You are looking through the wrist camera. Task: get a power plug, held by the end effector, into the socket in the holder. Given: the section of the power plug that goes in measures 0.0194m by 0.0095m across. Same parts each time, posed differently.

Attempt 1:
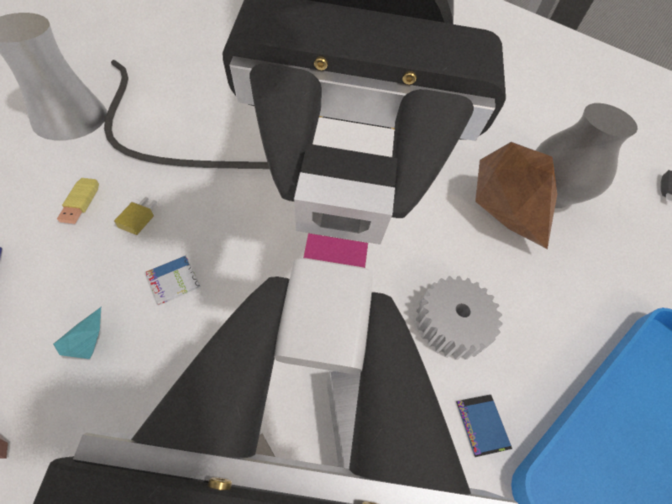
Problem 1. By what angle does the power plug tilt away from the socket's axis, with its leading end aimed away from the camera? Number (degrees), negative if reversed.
0
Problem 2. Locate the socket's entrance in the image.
(340, 223)
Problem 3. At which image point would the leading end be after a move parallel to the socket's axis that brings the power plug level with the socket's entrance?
(340, 223)
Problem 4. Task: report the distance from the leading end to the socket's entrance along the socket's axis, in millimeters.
8 mm

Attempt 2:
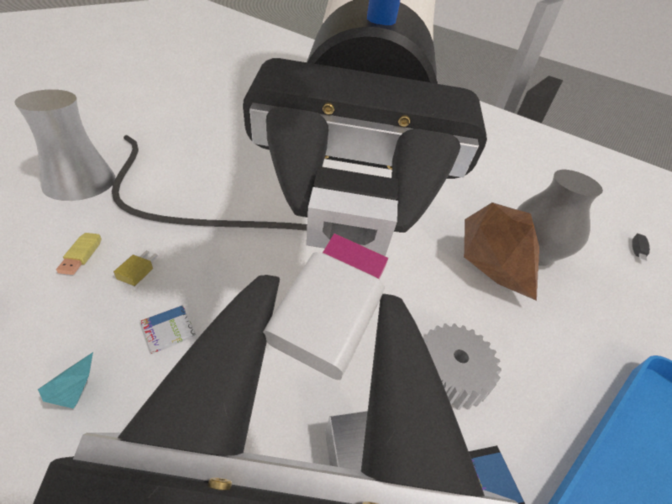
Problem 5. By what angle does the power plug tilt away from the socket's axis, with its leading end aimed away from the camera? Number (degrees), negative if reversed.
-4
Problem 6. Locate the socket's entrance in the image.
(348, 234)
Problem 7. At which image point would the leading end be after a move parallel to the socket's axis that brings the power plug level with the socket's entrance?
(362, 223)
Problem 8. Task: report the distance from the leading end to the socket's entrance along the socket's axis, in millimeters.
13 mm

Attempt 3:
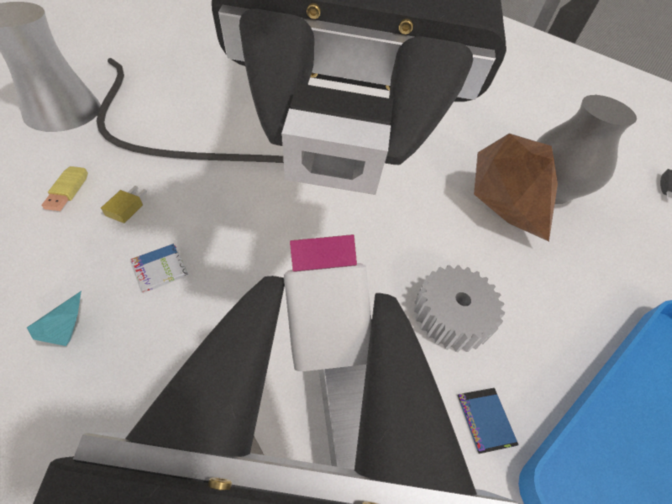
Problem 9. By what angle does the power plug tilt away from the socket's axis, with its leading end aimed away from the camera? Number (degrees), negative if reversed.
-30
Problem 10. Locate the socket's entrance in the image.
(332, 166)
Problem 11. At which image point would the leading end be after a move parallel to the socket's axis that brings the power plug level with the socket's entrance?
(331, 186)
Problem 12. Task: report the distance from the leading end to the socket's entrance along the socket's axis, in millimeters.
20 mm

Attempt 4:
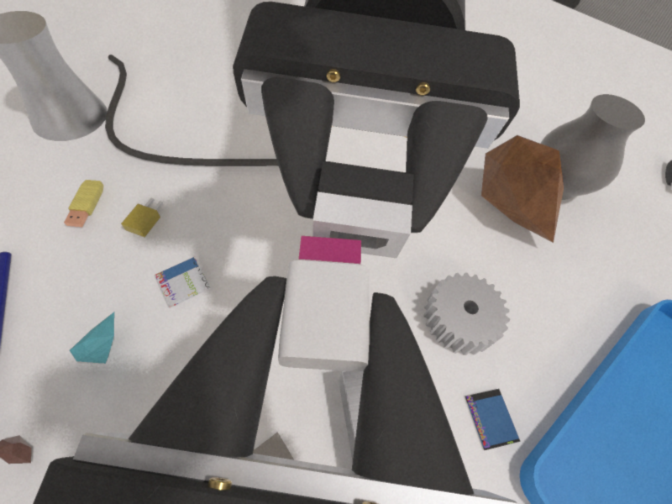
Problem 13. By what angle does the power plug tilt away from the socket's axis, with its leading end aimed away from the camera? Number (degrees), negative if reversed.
7
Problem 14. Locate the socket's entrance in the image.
(358, 240)
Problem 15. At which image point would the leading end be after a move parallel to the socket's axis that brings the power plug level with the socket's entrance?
(332, 234)
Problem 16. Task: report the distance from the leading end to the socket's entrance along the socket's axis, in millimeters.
4 mm

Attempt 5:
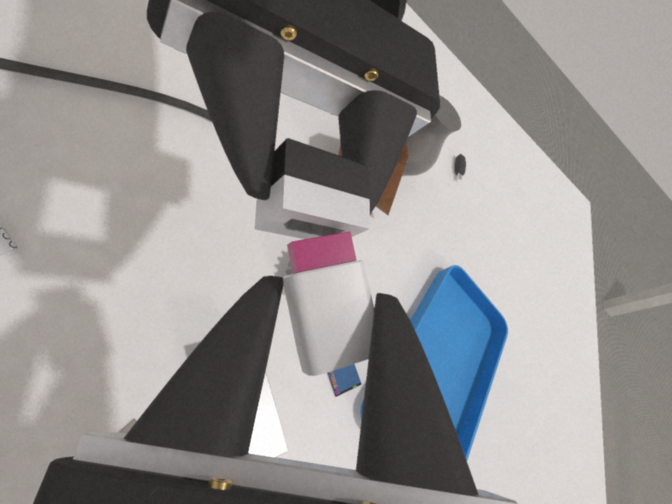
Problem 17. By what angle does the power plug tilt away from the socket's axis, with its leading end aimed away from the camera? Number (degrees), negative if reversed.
-13
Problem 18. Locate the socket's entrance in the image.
(312, 229)
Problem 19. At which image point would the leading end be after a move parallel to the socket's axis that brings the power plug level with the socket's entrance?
(317, 225)
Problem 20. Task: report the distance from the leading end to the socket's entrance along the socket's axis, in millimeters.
4 mm

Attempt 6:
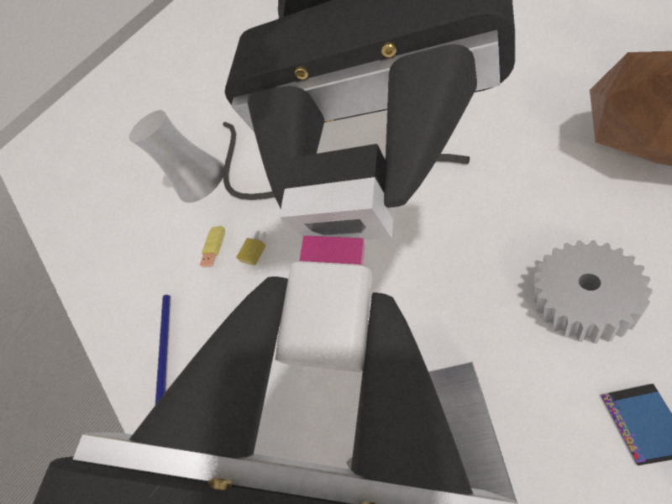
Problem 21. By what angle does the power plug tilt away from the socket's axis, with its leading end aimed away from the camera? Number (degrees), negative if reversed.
0
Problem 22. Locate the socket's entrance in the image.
(336, 228)
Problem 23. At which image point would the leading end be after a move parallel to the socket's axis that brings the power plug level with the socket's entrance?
(336, 230)
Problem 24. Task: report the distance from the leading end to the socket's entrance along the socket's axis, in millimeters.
4 mm

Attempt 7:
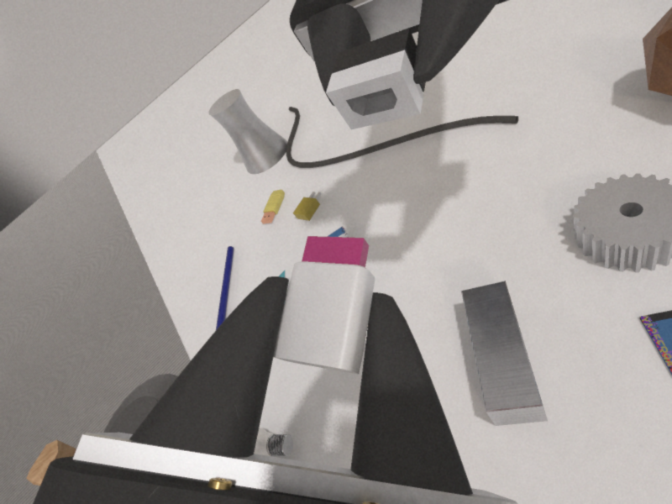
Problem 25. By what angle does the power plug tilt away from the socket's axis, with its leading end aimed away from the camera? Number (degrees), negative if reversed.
-3
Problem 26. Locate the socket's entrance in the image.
(373, 103)
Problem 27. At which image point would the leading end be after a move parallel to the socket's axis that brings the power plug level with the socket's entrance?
(373, 103)
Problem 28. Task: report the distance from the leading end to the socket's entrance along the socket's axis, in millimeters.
61 mm

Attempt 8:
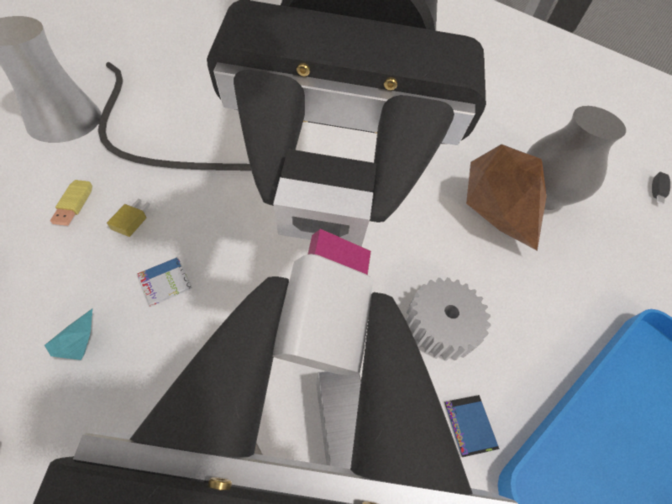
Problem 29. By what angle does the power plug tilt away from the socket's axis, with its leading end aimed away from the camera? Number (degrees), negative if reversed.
0
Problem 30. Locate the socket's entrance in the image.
(320, 227)
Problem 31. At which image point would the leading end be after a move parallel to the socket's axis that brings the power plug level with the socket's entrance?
(341, 226)
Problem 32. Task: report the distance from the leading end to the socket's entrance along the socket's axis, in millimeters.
7 mm
